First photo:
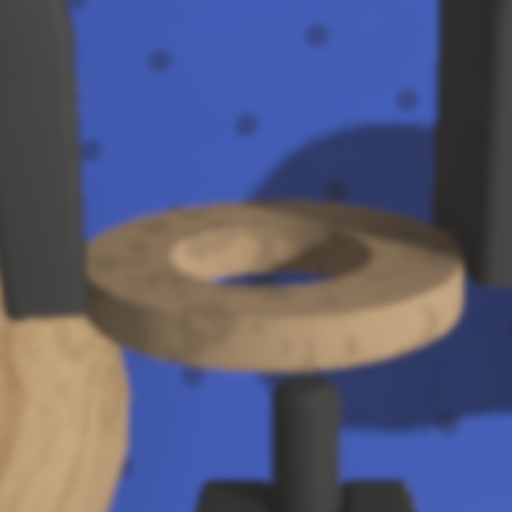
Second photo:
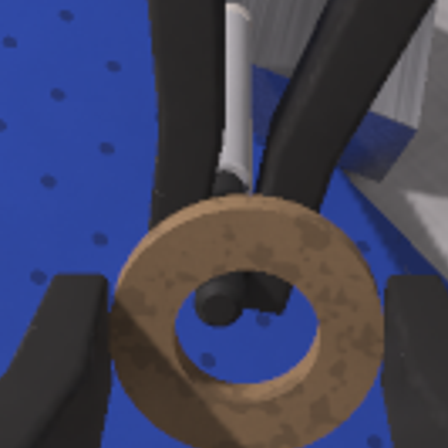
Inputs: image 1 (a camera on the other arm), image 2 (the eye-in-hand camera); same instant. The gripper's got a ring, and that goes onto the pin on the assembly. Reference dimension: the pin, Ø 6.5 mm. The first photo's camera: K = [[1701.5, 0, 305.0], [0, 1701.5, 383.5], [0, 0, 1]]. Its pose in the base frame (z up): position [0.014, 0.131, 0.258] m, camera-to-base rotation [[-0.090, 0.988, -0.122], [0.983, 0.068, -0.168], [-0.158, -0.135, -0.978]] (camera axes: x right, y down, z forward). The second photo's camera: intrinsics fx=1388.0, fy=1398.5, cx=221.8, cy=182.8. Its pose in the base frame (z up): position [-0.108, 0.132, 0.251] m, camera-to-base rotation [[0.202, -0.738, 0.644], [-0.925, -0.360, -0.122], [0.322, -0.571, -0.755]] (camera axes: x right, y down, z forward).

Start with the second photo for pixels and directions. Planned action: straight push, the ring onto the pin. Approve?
Yes. It's lined up and straight, so push it straight on.
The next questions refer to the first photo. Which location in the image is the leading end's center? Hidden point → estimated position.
(272, 303)
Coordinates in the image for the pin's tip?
(305, 382)
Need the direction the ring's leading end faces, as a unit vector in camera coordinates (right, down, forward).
[0.00, 0.93, 0.38]
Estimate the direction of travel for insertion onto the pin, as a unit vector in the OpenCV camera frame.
[0.00, 0.93, 0.38]
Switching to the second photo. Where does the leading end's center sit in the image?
(246, 320)
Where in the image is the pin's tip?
(218, 308)
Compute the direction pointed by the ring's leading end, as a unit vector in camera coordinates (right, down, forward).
[0.01, -0.36, 0.93]
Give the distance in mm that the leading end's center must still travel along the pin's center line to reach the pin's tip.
9 mm
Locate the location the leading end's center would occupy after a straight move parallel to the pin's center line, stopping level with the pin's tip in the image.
(246, 288)
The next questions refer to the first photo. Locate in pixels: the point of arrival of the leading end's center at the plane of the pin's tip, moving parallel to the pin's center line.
(273, 397)
